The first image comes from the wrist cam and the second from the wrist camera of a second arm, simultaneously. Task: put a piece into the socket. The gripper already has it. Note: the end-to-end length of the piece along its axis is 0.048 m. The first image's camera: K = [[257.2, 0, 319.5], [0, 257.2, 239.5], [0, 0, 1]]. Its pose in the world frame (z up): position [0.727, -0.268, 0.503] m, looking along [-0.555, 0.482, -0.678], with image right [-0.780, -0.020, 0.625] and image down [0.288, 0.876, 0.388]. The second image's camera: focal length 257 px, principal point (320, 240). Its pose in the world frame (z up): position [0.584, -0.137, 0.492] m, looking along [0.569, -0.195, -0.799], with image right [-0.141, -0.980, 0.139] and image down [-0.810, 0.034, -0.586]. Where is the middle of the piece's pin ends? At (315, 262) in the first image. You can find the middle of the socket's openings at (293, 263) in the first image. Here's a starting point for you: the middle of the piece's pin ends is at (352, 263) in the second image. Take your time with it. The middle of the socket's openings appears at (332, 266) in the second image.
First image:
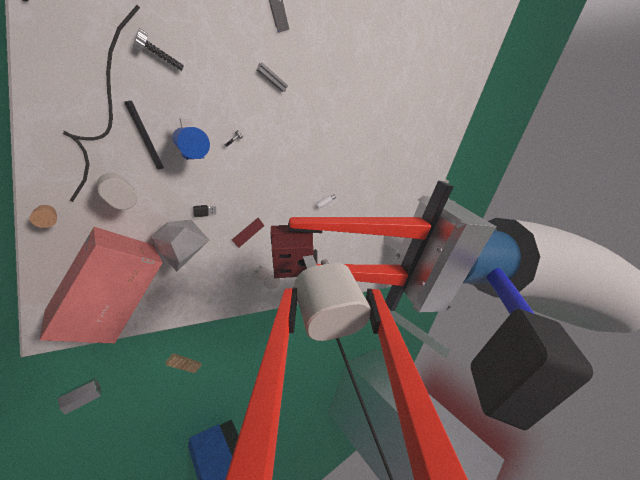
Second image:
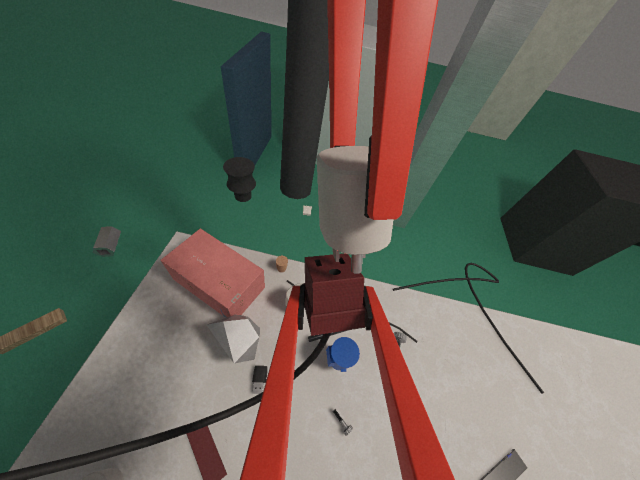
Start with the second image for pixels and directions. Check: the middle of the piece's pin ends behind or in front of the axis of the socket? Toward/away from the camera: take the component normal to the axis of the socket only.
in front
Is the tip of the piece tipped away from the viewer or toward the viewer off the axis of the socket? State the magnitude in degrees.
10.0° away
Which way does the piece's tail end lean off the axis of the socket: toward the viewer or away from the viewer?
toward
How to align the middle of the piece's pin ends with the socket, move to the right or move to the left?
left
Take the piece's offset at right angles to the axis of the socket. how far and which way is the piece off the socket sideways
9.7 mm right
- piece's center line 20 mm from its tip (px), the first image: (324, 284)
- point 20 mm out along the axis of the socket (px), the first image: (294, 282)
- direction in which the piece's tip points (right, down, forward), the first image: [-0.27, -0.56, 0.78]
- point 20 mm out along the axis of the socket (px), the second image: (332, 229)
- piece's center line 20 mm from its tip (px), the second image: (353, 225)
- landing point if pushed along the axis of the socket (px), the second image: (351, 279)
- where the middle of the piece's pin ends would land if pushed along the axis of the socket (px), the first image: (314, 255)
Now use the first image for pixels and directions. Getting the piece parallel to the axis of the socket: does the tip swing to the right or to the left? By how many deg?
8.9° right
